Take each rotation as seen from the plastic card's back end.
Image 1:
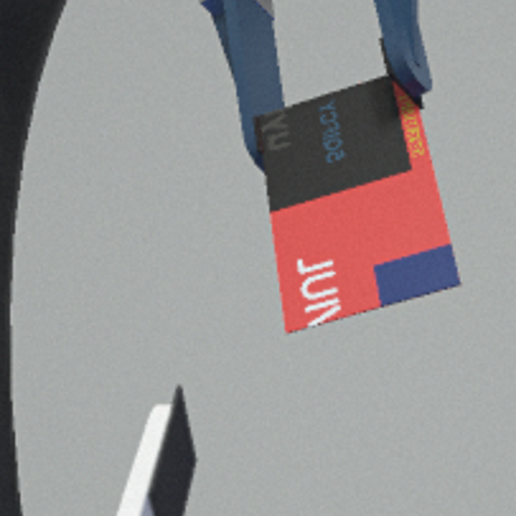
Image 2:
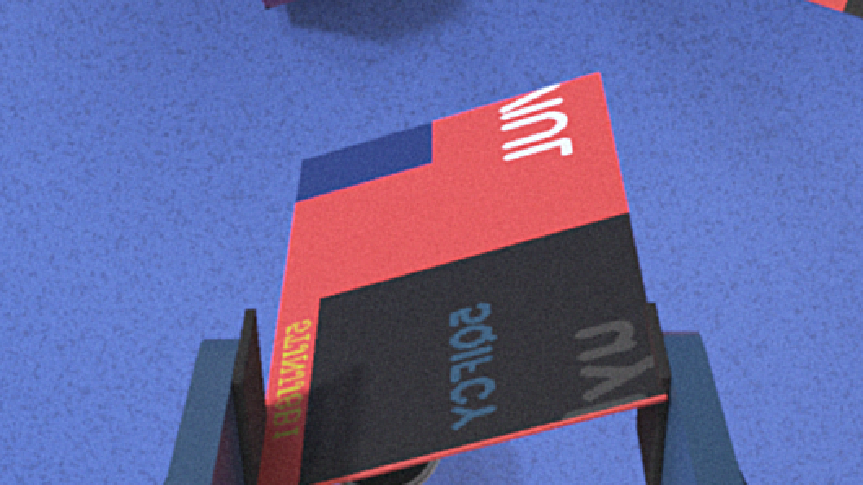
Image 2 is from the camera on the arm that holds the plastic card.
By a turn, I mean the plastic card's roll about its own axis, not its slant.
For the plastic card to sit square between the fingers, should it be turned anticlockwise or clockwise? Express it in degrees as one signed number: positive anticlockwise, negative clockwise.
-18
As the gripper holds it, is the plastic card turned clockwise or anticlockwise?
anticlockwise
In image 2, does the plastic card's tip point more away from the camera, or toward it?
away
